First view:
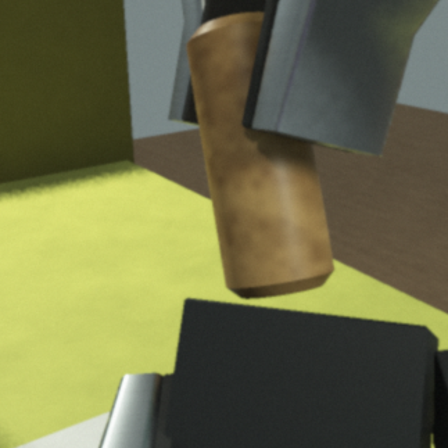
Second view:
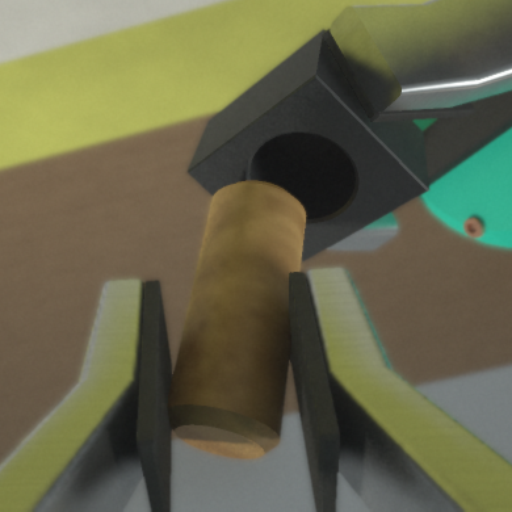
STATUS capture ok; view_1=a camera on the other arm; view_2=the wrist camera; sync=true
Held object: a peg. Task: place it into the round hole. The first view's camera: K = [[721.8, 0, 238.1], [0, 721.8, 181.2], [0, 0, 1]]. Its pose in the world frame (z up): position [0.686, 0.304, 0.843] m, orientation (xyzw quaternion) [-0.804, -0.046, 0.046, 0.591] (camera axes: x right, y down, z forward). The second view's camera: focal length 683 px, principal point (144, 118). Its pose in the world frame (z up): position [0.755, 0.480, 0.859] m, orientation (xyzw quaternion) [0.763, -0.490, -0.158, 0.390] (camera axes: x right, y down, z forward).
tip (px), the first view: (282, 291)
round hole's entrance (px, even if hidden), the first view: (324, 318)
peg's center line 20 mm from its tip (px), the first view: (260, 162)
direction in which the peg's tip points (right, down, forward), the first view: [0.16, 0.98, -0.06]
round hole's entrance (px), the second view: (301, 179)
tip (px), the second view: (259, 202)
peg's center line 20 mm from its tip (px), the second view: (242, 303)
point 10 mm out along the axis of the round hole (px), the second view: (295, 212)
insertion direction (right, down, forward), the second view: [0.28, -0.48, 0.83]
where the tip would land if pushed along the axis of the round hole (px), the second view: (262, 191)
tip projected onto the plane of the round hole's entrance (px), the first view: (279, 314)
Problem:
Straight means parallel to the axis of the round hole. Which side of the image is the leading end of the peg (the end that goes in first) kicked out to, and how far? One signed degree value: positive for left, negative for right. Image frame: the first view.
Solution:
-16°
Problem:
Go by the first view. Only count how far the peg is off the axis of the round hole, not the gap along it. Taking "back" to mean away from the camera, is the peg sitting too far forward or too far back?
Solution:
too far back
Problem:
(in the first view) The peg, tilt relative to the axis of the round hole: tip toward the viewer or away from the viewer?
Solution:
away
